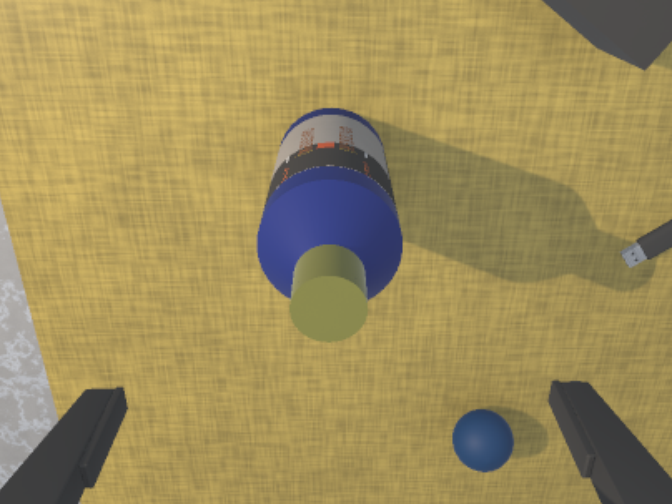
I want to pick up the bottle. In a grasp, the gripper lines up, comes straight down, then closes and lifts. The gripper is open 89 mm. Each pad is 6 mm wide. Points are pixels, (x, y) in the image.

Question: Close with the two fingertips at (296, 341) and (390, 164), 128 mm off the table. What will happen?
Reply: It's held firmly, and lifts cleanly.
